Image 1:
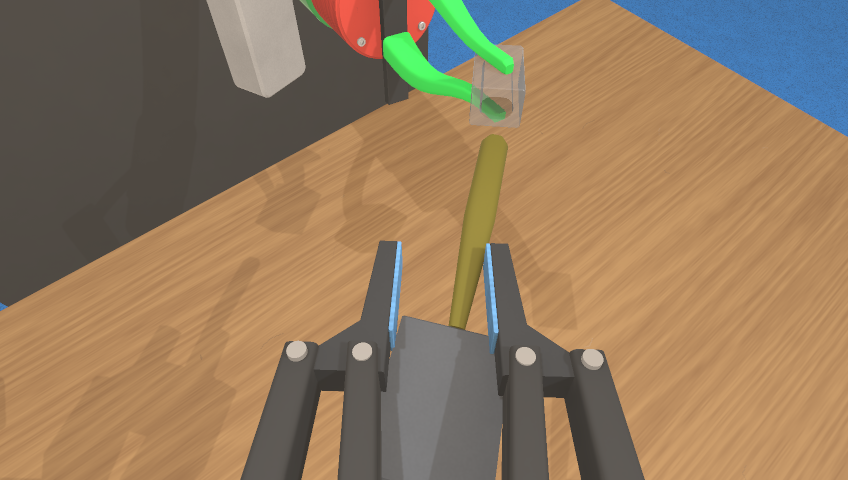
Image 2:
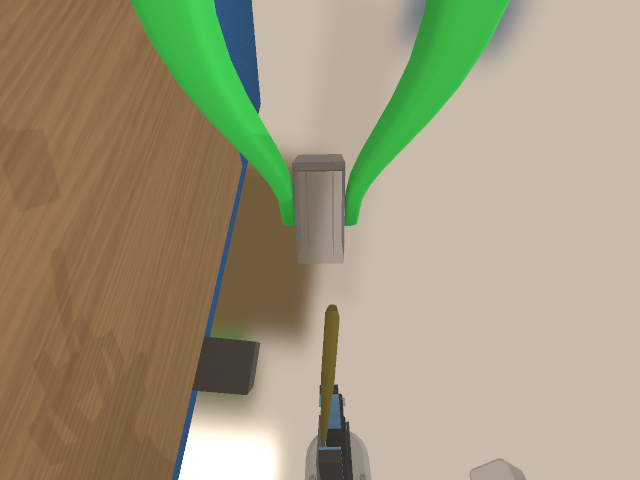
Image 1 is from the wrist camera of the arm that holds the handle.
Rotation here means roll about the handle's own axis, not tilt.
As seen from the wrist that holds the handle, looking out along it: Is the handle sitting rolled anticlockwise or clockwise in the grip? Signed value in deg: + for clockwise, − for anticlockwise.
+4
